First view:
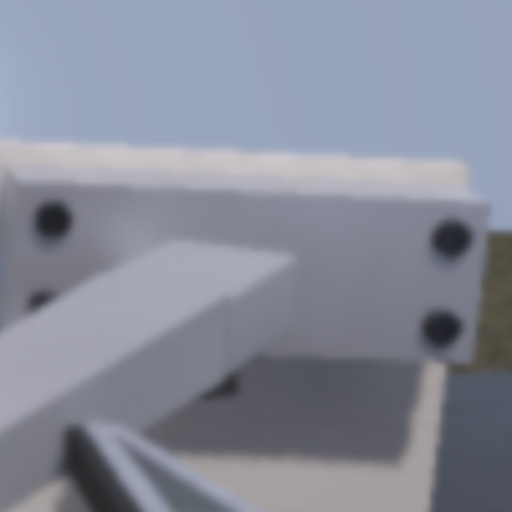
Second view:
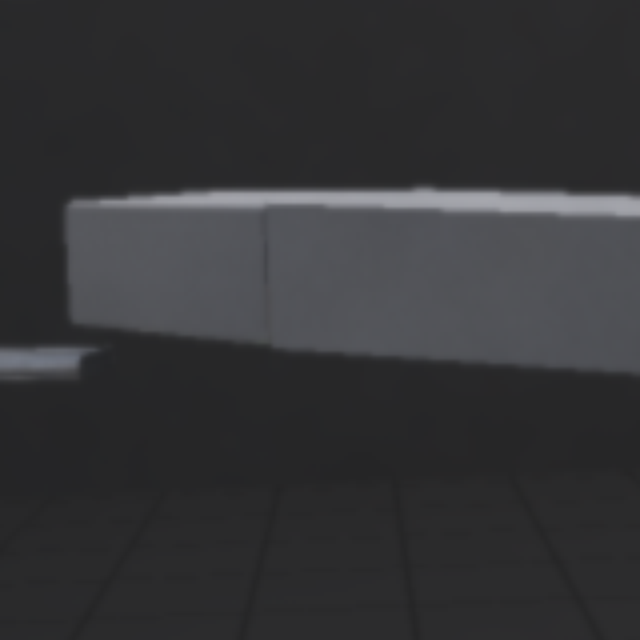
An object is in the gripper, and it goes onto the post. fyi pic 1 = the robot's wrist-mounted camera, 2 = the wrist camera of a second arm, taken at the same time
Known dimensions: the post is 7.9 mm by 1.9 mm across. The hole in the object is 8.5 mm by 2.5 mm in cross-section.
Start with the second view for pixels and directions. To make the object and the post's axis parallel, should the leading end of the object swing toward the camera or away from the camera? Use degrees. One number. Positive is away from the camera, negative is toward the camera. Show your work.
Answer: If it were straight, the object would be seen about 69° from end-on
It's seen about 37° from end-on
Its back end leans 69 - 37 = 32° toward the camera, so its leading end points away from the camera
So: -32
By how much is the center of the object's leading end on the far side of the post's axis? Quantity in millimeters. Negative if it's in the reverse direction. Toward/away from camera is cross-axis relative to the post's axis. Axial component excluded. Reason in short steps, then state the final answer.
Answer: The second view: leading end at x=146, y=256, post at x=97, y=362
The first view: leading end at x=230, y=284, post at x=221, y=342
Let g be the gap along the axis, d the offset away from the second view's camera, and s the offset downward in the second view
s ≈ -8.4 mm
In the second view it looks 4.0 mm out along the axis: 0.92 g + 0.38 d + 0.01 s = 4.0
In the first view it looks 5.5 mm across the axis (right is positive): 0.64 d - 0.77 s = 5.5
Solving: g = 5.1 mm, d = -1.5 mm
So: -1.5
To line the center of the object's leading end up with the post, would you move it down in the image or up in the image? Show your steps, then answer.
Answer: Leading end at x=146, y=256, post at x=97, y=362
Gap along the axis ≈ 5.0 mm
Pushed straight on, it lands at x=87, y=258
Its miss has a component of 103.8 px up in the image
Scale that way ≈ 12.41 px/mm
Offset = 103.8 / 12.41 = 8.4 mm
So: down
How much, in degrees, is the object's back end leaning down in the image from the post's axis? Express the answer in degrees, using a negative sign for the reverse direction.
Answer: +4
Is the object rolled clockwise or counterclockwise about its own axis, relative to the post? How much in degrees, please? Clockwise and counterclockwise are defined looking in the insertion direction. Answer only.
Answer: counterclockwise, 2 degrees
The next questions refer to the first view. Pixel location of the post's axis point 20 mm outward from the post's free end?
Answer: x=263, y=387
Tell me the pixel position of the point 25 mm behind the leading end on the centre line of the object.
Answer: x=153, y=330
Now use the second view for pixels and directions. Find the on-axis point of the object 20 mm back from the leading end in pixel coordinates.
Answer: x=318, y=264
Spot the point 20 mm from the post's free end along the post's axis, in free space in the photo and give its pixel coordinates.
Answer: x=337, y=356
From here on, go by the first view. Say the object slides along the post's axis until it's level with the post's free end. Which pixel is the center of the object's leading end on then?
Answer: x=220, y=275
